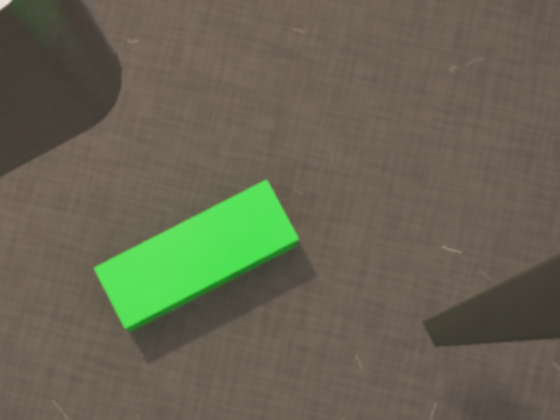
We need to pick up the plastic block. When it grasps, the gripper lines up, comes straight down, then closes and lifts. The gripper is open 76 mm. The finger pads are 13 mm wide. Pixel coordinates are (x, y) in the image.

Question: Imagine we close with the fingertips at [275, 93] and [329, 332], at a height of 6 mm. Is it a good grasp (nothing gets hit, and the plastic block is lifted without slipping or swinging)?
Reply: No
